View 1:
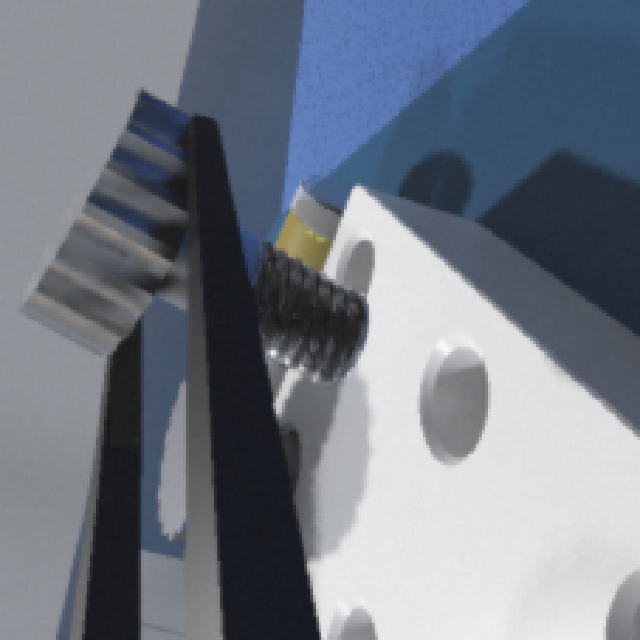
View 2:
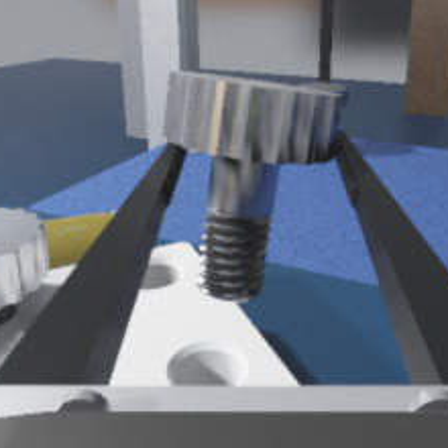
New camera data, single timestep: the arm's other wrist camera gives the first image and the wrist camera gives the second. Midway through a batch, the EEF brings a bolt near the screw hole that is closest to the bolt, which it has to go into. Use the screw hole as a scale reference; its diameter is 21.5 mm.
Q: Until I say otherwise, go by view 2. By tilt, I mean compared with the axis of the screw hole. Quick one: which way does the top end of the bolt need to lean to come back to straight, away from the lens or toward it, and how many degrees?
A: Toward the lens, 8°
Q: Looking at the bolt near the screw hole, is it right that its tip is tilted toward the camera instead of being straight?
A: Yes
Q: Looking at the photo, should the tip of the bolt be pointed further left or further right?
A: It should be pointed further right.
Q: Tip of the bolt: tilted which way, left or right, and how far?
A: 9° to the left
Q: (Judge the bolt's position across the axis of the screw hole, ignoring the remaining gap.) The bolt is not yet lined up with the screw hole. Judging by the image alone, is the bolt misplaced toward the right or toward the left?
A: Toward the right
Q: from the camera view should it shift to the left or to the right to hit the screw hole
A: to the left
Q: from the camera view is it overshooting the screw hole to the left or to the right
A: to the right
